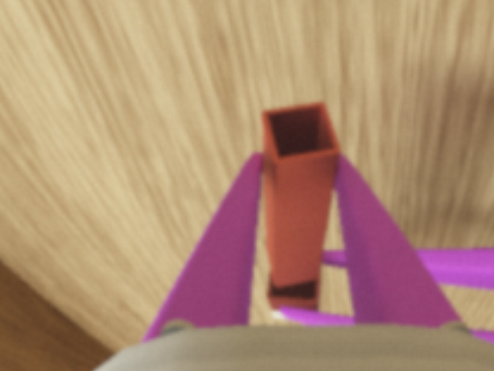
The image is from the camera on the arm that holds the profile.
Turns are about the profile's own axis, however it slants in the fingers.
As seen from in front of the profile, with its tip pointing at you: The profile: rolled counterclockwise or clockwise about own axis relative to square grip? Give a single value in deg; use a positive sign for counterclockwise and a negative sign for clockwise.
-13
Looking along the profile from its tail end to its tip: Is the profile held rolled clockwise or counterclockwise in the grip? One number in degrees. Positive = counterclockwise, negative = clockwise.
13
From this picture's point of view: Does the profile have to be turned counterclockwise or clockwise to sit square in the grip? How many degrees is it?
Clockwise, 13 degrees
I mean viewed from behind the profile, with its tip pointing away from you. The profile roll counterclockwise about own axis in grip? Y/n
Yes
